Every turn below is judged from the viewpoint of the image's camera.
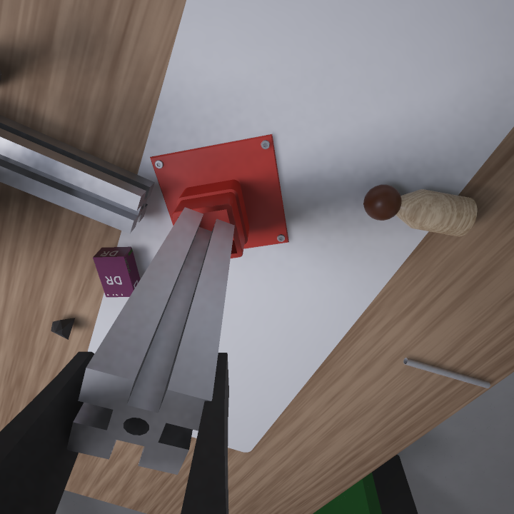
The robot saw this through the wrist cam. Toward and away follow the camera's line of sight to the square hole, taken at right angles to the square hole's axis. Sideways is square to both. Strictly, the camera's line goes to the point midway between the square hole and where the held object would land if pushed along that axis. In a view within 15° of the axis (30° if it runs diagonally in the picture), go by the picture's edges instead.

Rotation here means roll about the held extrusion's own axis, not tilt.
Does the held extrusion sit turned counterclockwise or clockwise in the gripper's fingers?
Clockwise
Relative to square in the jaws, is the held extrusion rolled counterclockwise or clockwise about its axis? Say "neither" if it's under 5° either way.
Clockwise
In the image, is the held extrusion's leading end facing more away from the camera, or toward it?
Away
